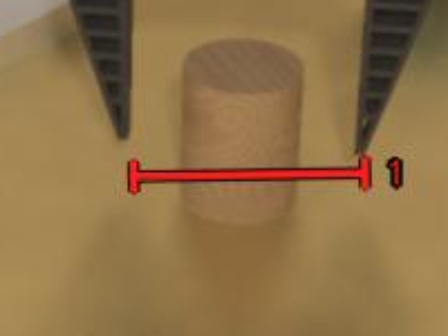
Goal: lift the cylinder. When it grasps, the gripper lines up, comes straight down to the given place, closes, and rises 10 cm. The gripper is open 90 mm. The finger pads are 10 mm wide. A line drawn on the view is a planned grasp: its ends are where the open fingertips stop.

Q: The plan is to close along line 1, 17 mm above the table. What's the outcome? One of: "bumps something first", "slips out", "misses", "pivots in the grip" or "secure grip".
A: secure grip
